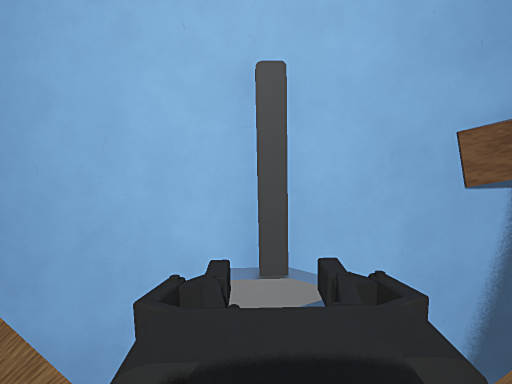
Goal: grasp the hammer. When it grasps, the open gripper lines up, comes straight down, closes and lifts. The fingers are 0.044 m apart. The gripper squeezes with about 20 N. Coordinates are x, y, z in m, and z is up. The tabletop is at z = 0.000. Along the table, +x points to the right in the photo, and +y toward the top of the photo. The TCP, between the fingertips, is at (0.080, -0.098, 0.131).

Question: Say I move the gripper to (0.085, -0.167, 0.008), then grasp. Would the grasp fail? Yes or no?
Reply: Yes

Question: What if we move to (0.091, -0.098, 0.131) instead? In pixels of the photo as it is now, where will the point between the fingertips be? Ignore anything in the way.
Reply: (296, 275)

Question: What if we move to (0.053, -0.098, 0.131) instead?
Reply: (220, 275)

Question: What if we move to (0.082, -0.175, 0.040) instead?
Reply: (268, 323)

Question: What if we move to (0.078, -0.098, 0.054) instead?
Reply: (265, 235)
